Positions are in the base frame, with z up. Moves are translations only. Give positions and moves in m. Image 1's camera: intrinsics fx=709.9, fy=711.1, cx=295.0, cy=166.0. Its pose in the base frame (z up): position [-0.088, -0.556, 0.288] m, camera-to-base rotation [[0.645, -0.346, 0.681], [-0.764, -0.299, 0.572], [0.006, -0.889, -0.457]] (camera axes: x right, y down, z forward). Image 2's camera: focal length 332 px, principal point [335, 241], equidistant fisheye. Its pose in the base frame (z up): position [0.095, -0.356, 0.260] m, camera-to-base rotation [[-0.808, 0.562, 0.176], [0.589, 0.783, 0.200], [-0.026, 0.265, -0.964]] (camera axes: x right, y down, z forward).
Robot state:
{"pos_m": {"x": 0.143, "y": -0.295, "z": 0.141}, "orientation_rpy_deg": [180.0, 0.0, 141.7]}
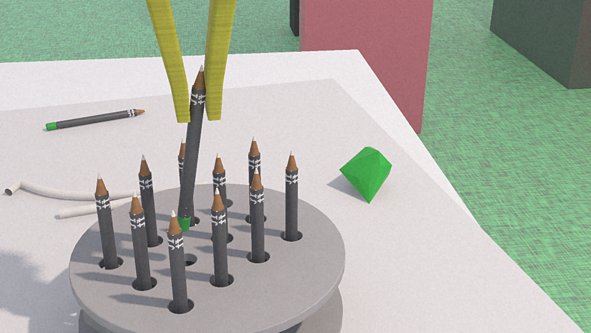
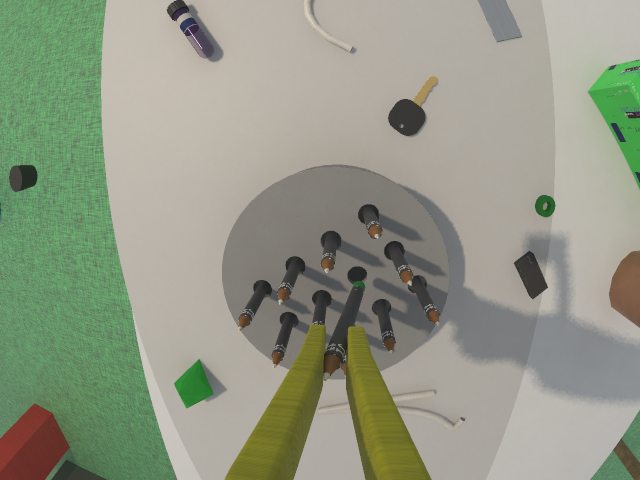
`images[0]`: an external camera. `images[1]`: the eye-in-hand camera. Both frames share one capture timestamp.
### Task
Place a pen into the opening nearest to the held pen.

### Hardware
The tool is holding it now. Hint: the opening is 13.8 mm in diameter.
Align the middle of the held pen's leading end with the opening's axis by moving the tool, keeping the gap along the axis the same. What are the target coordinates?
{"x": 0.144, "y": -0.294, "z": 0.141}
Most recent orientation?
[180.0, 0.0, 141.7]
